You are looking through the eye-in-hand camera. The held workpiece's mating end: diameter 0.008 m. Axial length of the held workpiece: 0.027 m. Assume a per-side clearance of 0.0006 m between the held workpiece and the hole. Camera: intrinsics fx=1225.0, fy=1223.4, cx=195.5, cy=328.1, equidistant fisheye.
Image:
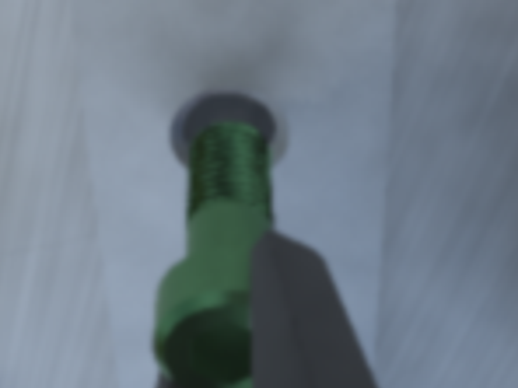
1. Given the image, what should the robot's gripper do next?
It's lined up and straight, so push it straight in.
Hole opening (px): (229, 136)
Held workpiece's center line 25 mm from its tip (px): (230, 337)
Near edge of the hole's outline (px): (229, 97)
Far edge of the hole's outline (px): (229, 174)
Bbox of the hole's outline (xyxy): [182, 97, 276, 174]
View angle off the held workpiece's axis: 36°
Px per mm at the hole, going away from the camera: 8.4
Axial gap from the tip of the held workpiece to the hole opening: 2.7 mm
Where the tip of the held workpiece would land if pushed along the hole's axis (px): (229, 136)
